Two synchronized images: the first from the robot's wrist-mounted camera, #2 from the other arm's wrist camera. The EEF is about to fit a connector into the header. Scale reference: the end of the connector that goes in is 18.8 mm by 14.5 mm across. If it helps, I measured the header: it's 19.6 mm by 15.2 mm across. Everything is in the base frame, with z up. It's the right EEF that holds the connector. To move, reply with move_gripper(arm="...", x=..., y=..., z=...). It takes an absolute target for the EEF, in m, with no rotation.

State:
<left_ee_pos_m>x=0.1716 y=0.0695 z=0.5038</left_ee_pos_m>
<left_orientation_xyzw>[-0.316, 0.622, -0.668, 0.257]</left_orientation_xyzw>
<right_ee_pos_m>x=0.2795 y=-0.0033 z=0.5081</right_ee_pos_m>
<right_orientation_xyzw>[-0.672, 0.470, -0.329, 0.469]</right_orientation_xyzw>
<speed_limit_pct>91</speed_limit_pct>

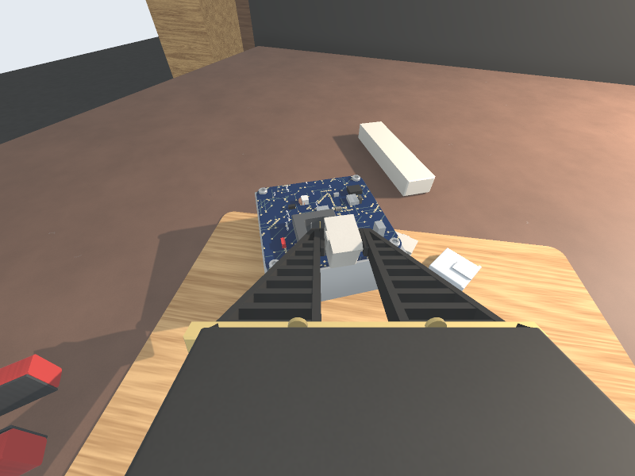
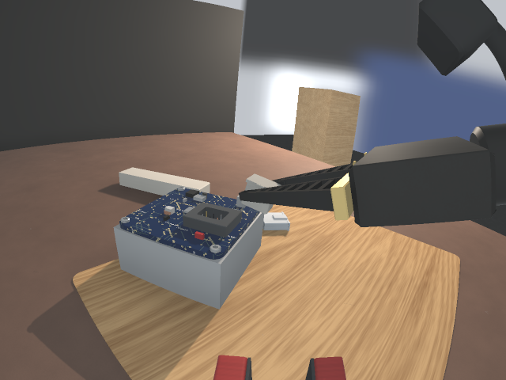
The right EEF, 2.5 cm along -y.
move_gripper(arm="right", x=0.2795, y=-0.0283, z=0.5081)
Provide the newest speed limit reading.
91%
